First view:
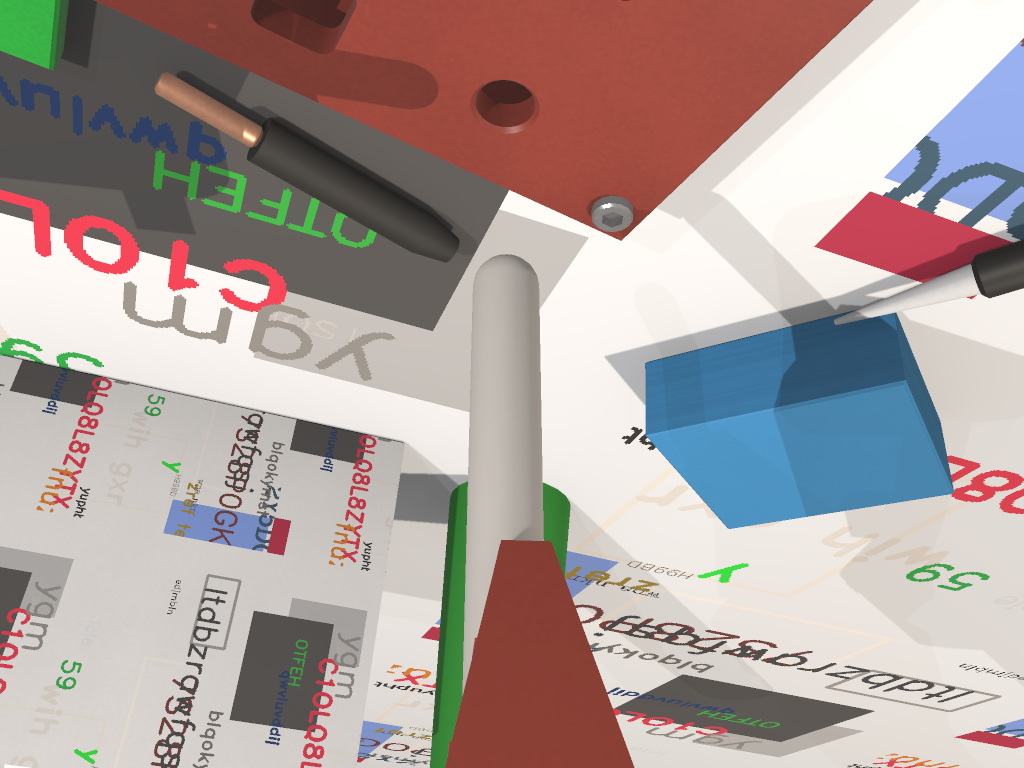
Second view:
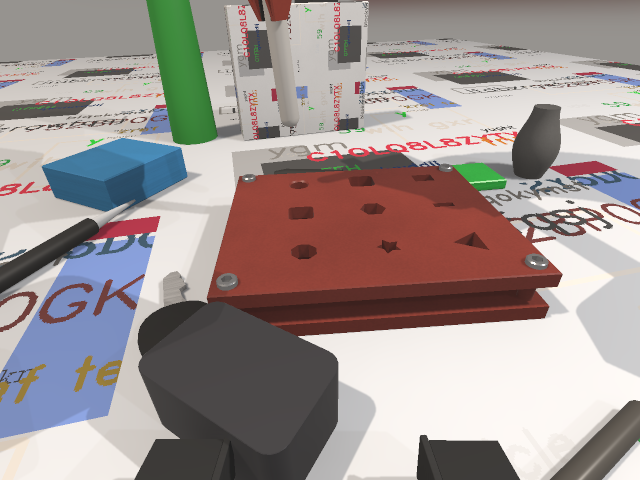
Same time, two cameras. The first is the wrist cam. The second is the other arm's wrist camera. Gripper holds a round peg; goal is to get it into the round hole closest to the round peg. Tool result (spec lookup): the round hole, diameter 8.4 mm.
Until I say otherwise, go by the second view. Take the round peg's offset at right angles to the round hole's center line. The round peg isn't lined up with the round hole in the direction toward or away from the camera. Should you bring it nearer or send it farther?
Farther

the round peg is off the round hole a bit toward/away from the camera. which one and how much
toward, 1.1 mm

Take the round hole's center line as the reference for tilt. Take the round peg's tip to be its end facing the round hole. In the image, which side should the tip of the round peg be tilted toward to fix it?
Left

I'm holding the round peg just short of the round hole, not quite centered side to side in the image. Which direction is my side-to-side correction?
Rightward.

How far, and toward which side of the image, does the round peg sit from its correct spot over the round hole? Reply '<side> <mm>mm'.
left 2.0mm

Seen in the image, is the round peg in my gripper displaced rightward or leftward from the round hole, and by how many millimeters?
Leftward, 2.0 mm
